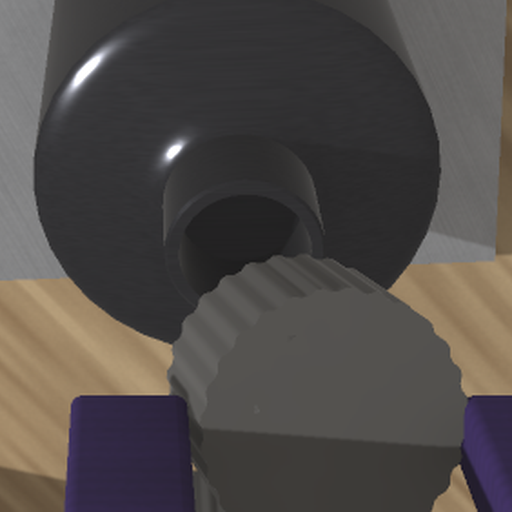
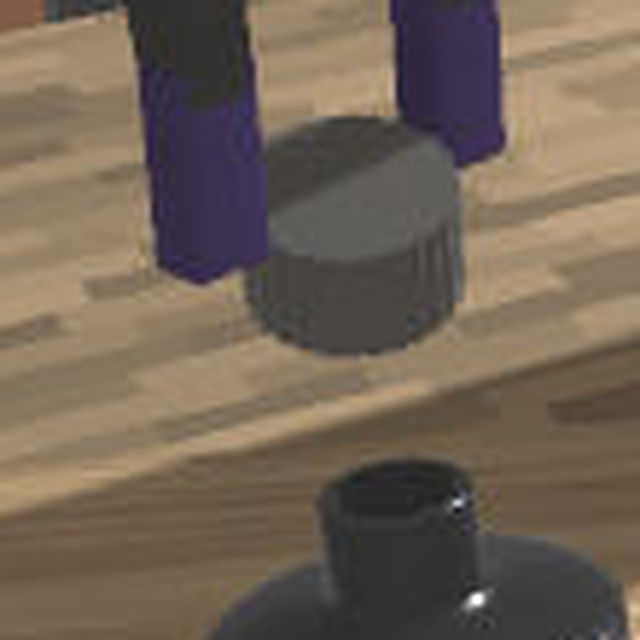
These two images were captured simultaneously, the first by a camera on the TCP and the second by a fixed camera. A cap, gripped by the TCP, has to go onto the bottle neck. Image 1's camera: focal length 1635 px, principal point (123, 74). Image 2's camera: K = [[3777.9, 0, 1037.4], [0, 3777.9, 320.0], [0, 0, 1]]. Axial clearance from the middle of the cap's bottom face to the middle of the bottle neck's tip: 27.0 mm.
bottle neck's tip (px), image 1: (245, 253)
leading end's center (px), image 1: (290, 379)
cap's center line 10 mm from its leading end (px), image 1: (321, 411)
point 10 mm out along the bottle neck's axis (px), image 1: (250, 301)
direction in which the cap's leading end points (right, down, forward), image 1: [-0.18, -0.10, 0.98]
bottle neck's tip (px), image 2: (394, 490)
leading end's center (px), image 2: (355, 283)
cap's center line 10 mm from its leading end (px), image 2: (349, 215)
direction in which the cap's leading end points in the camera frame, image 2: [-0.06, 0.73, 0.68]
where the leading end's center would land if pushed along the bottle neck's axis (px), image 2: (386, 502)
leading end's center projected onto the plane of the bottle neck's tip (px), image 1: (270, 240)

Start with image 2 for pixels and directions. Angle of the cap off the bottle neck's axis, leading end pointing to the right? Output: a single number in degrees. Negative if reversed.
-3

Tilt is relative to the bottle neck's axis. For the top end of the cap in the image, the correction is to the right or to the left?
left

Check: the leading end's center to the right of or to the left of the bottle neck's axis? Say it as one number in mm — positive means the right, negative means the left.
-1.0

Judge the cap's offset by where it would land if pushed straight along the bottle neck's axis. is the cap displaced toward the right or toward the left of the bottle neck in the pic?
toward the left

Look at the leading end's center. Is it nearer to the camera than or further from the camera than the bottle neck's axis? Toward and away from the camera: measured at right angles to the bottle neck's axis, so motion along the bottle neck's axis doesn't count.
nearer

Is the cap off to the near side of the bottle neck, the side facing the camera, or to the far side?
near

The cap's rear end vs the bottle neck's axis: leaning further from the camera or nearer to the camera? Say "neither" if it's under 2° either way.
nearer

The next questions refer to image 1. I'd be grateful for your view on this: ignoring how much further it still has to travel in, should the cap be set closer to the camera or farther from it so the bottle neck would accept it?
farther

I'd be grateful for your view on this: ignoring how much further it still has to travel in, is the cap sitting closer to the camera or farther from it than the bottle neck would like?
closer

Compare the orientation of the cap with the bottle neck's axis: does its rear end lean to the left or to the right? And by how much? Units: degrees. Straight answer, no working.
right, 13°

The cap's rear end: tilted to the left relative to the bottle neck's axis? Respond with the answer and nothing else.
no
